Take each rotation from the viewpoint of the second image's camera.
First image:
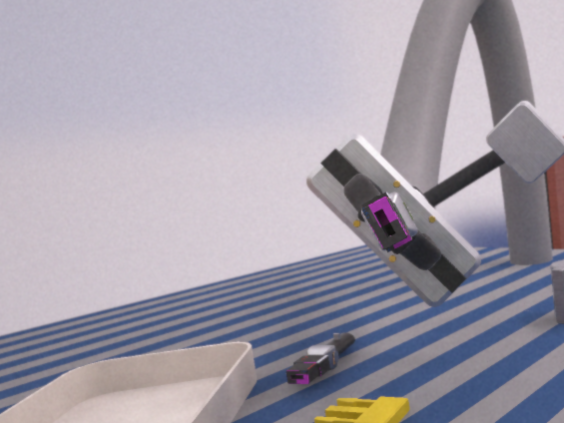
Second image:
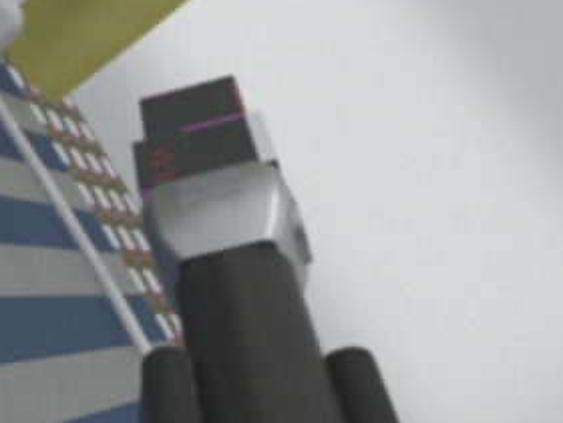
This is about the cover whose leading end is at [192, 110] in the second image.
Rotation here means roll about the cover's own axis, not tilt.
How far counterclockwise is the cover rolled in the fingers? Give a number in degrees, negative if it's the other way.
17
